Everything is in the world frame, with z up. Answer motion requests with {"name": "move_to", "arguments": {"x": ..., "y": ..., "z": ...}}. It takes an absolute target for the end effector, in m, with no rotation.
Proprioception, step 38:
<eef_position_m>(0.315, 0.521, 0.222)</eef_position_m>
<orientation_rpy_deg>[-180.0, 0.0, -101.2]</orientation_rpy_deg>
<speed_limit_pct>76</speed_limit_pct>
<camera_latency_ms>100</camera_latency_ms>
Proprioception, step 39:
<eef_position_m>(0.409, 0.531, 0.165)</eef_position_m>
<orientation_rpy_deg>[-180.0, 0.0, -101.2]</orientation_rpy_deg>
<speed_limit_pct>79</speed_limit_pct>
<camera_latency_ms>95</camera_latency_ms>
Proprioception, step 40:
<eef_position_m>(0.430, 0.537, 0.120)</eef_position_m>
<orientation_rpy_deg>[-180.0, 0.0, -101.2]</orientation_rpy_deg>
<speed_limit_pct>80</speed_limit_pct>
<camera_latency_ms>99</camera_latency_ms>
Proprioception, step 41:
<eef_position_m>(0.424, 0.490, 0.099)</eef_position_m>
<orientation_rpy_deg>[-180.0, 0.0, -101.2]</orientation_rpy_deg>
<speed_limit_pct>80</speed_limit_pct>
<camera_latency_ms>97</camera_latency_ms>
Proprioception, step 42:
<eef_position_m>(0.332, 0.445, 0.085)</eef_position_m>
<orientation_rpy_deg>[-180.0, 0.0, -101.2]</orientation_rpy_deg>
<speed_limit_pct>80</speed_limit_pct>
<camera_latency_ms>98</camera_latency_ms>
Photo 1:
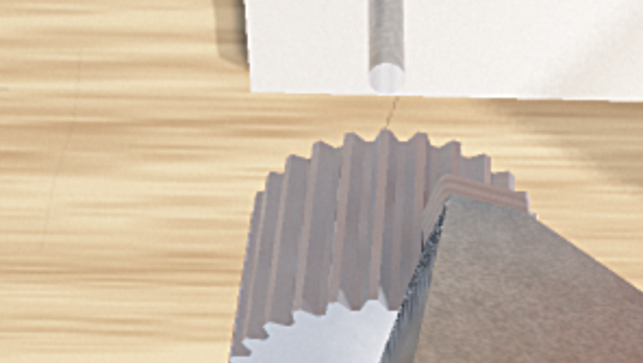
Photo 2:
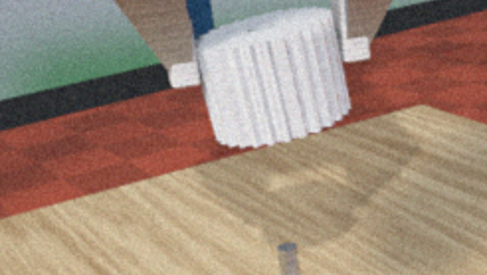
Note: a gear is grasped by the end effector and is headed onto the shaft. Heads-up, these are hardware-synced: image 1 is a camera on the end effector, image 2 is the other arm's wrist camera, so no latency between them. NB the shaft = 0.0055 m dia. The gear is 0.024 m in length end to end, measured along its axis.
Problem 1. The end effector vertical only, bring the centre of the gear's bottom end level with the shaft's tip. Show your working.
Now at (0.332, 0.445, 0.085)
Move by (0.000, 0.000, -0.035)
x: 0.332 + 0.000 = 0.332
y: 0.445 + 0.000 = 0.445
z: 0.085 - 0.035 = 0.050
=> {"name": "move_to", "arguments": {"x": 0.332, "y": 0.445, "z": 0.050}}

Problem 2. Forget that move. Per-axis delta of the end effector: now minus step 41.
(-0.092, -0.045, -0.014)
